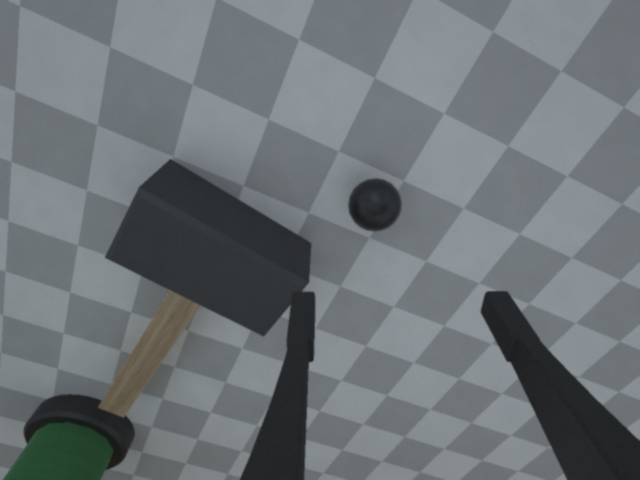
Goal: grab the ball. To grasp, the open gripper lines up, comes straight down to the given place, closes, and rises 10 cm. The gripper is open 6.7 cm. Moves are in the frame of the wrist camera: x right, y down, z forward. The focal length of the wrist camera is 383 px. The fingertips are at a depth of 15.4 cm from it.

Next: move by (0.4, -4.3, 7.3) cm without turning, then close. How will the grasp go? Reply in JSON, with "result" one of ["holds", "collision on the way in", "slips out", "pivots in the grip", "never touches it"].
{"result": "holds"}
